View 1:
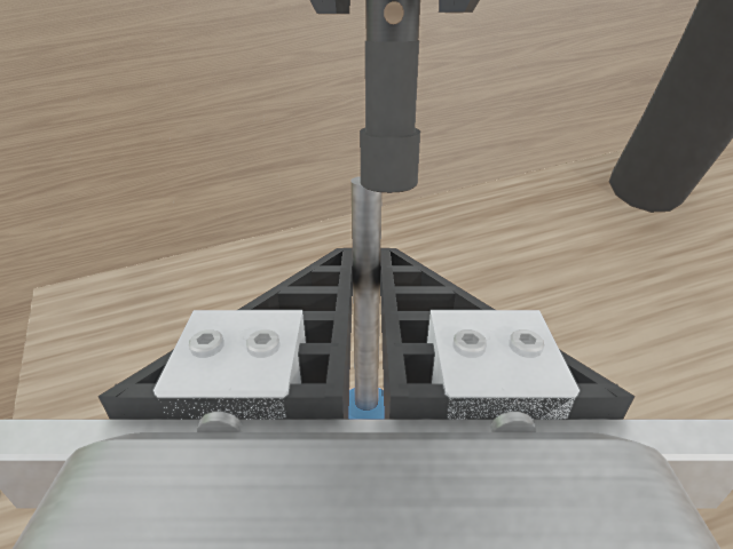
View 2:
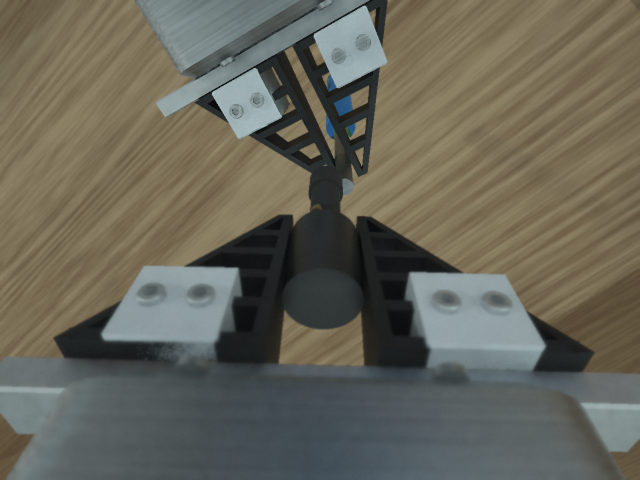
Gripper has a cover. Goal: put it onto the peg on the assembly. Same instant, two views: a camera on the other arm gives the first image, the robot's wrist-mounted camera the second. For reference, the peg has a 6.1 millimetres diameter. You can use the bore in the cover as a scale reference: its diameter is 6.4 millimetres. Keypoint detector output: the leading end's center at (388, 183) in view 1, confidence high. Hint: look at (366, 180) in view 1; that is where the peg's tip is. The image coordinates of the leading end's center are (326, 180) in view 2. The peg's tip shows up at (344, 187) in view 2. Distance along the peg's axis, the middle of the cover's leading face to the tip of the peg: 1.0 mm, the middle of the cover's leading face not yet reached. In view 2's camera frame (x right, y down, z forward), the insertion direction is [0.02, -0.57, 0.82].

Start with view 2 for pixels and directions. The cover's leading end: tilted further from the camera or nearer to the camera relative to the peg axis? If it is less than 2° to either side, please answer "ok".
ok
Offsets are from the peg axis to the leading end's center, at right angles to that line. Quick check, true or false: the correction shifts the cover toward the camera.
False
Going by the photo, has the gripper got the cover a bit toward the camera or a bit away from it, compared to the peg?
A bit toward the camera, 3.1 mm.
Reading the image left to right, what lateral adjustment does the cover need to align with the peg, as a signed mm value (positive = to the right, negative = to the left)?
+5.9 mm
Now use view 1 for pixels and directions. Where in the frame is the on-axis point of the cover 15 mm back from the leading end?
(390, 96)
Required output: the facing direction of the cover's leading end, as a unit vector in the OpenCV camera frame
[0.00, 0.87, 0.50]
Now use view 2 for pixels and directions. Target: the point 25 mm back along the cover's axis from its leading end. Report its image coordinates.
(325, 220)
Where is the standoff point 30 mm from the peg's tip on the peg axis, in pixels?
(347, 238)
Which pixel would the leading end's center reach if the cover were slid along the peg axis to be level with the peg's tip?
(326, 179)
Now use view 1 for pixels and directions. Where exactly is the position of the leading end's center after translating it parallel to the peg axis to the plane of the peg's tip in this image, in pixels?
(388, 189)
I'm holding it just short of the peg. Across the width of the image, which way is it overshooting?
To the right.
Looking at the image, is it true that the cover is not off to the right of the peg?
No
